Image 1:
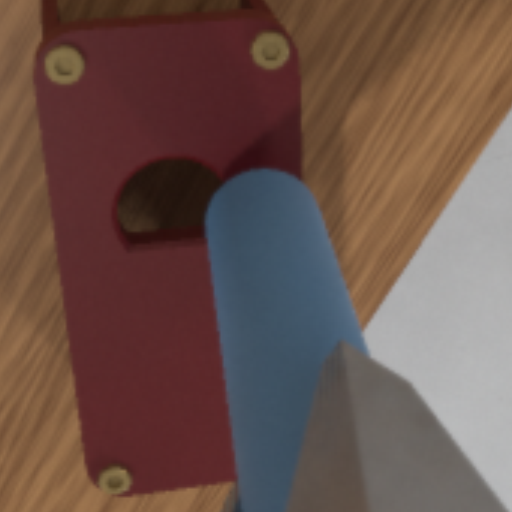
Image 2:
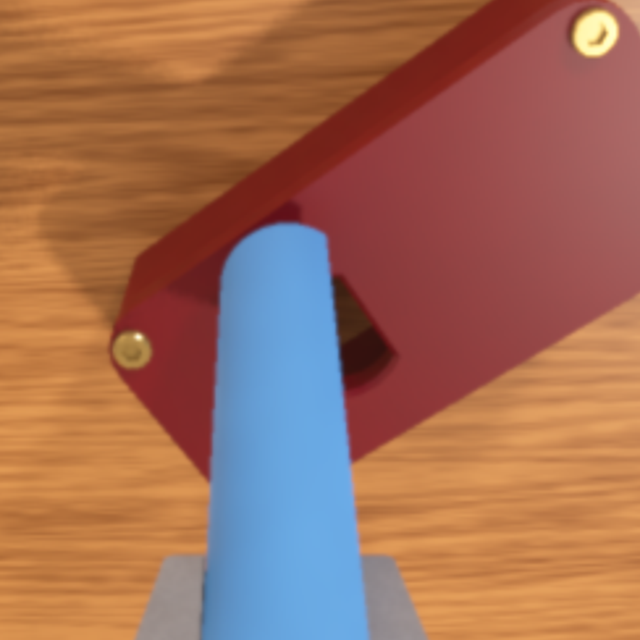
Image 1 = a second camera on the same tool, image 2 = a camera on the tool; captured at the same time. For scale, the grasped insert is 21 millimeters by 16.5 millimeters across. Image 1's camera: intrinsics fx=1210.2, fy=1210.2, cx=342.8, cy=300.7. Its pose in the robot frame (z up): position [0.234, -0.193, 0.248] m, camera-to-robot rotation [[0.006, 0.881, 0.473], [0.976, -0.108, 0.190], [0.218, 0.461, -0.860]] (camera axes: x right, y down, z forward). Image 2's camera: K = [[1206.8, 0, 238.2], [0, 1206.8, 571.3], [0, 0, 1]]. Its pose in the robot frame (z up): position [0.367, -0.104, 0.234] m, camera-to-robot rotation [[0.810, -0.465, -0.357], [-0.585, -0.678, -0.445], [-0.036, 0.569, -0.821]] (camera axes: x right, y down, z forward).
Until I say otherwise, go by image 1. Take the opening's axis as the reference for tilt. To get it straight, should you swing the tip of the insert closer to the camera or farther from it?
closer
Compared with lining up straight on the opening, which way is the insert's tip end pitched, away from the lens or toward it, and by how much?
Away from the lens, 2°
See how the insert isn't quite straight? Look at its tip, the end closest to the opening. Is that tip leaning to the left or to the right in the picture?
Right
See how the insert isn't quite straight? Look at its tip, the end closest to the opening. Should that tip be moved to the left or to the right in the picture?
Left
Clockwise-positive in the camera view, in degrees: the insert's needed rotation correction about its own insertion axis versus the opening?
-36°
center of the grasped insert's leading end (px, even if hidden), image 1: (262, 220)
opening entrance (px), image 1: (174, 213)
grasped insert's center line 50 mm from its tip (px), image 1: (293, 353)
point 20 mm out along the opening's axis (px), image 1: (186, 259)
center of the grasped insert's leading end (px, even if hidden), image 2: (286, 283)
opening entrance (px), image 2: (337, 338)
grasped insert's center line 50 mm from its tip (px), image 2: (293, 453)
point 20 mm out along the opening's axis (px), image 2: (341, 390)
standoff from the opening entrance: 7 mm
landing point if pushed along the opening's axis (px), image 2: (286, 267)
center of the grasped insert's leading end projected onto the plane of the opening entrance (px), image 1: (256, 205)
